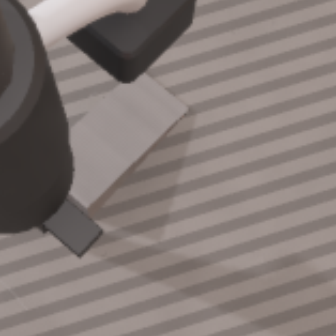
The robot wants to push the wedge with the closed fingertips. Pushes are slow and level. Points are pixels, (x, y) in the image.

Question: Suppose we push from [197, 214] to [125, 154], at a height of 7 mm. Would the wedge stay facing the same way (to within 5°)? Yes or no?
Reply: No
